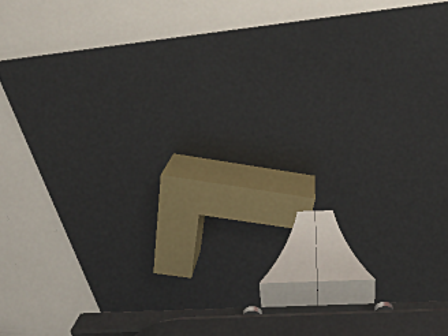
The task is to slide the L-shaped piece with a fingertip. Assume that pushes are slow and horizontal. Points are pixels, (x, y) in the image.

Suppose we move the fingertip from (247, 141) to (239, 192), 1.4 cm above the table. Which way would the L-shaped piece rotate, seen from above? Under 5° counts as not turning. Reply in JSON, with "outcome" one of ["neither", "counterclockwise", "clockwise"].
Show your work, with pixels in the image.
In the image, it goes mostly down.
The center of mass is at (218, 206).
The push's line passes right of the center of mass.
Pushing down, right of the center of mass, turns it clockwise.
Answer: {"outcome": "clockwise"}
